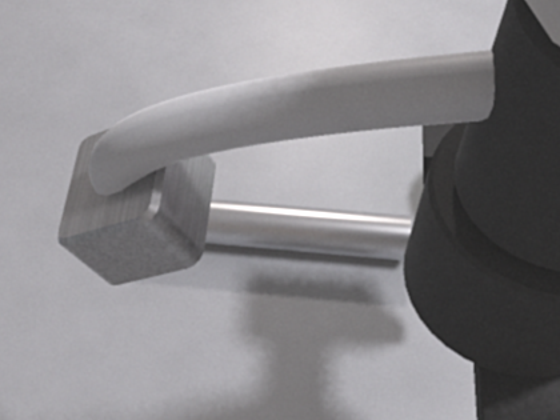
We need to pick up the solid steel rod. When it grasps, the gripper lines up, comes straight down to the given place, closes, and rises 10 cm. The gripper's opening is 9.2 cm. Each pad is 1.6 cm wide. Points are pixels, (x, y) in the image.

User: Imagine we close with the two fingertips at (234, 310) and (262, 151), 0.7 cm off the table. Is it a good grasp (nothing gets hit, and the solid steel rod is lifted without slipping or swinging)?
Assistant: Yes.
